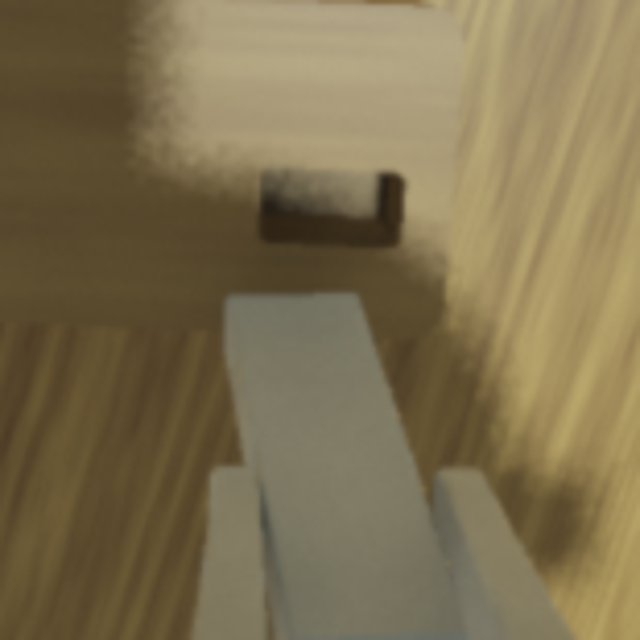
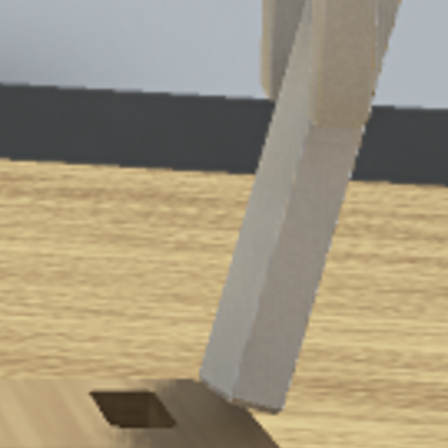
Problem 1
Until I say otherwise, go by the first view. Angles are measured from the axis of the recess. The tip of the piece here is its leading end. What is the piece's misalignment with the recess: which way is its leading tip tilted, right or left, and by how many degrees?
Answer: Left, 5 degrees
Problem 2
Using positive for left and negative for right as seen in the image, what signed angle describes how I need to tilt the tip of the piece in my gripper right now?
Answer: -5°
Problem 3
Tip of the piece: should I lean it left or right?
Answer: Right.
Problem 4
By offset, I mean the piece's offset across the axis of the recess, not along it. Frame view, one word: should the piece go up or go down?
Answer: up
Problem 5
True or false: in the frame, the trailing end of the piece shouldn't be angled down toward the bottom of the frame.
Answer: True
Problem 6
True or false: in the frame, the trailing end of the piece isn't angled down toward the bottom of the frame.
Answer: False
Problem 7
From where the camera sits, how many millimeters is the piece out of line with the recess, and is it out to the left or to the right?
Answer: 4.8 mm, to the left
